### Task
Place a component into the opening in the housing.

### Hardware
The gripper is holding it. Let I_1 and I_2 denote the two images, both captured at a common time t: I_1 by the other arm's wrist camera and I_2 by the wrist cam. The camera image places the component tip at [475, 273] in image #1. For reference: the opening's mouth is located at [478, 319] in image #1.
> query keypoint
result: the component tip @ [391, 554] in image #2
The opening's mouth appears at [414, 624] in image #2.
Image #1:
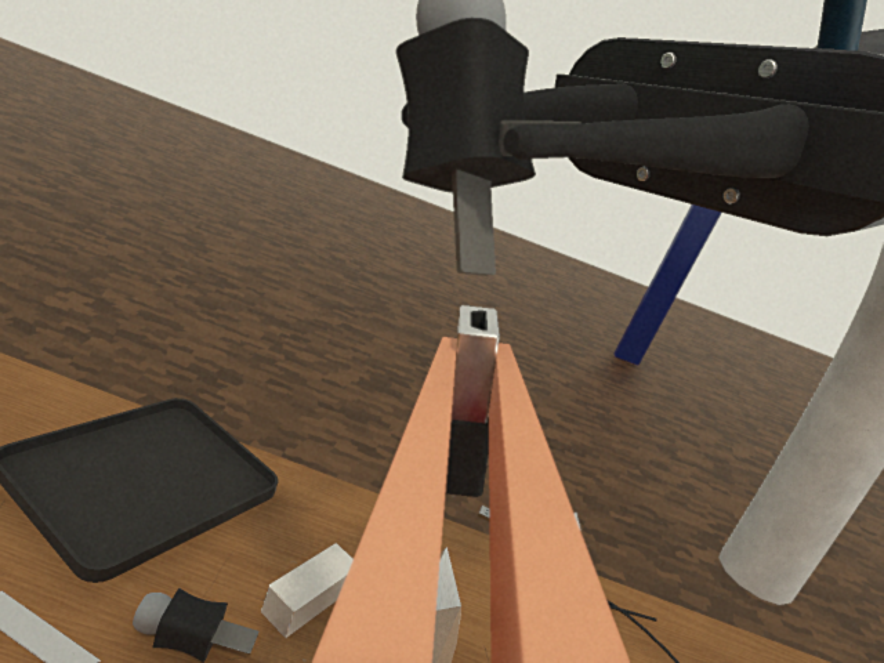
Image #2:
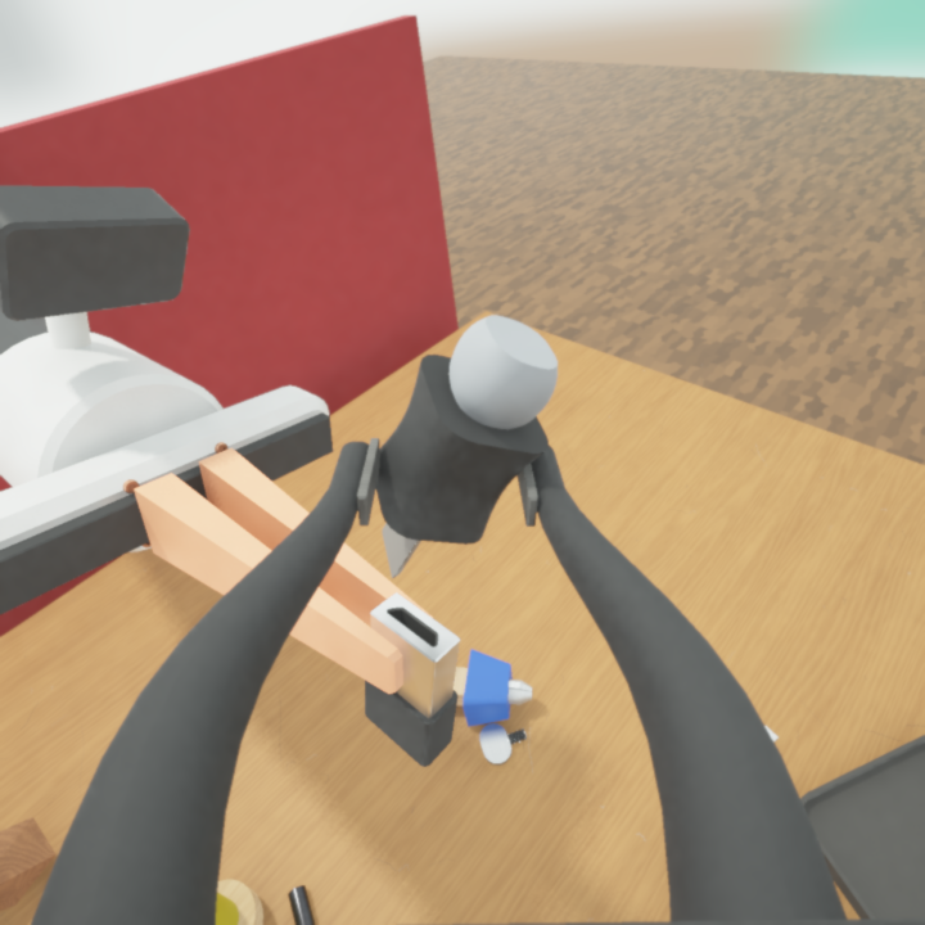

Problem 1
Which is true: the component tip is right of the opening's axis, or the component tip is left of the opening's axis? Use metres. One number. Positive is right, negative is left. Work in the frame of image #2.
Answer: -0.0068

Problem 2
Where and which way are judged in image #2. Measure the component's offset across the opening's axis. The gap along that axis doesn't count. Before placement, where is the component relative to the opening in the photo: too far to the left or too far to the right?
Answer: It's too far to the left.

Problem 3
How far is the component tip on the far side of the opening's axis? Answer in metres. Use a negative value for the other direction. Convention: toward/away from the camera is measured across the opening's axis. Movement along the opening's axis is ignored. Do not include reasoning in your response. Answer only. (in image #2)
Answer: 0.0098

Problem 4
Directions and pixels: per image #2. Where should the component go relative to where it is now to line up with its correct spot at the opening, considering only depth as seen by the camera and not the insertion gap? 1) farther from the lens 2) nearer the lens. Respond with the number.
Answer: 2

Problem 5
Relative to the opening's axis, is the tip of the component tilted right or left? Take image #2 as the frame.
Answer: left

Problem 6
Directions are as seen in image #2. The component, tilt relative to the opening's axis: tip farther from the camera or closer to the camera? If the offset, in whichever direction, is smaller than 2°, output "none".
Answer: farther

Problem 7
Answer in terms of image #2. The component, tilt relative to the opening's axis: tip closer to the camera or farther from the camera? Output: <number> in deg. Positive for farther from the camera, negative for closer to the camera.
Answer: 6

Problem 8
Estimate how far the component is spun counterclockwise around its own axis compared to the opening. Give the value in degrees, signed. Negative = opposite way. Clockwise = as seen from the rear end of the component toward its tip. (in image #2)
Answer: -32

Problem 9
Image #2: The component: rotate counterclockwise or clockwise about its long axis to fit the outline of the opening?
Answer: counterclockwise
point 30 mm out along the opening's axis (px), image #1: [493, 203]
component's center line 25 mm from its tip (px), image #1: [469, 167]
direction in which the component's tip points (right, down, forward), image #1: [0.05, 1.00, 0.00]
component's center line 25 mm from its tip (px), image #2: [431, 489]
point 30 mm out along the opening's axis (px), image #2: [420, 536]
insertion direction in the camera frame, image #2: [-0.09, 0.82, 0.56]
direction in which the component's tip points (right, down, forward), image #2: [-0.44, 0.69, 0.57]
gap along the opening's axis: 0.0148 m
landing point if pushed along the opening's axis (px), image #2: [390, 595]
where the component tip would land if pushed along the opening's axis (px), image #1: [467, 333]
